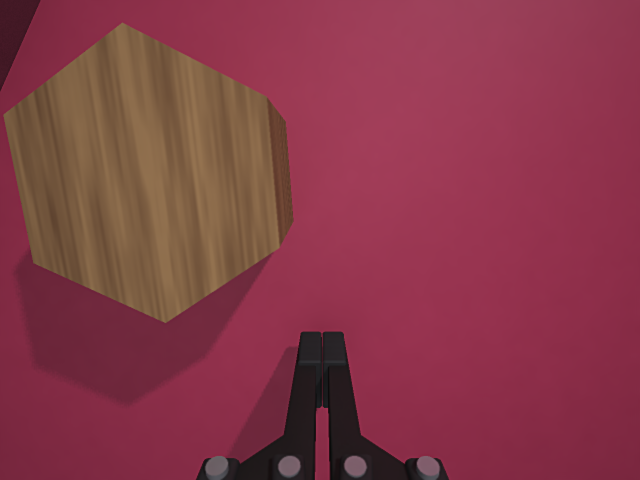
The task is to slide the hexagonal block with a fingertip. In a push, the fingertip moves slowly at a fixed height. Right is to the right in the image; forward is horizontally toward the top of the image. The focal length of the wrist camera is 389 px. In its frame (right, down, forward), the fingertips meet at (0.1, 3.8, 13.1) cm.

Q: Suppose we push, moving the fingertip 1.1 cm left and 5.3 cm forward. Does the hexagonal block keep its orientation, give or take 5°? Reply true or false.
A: false

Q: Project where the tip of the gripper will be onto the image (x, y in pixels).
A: (288, 196)

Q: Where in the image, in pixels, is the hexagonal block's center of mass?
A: (181, 180)
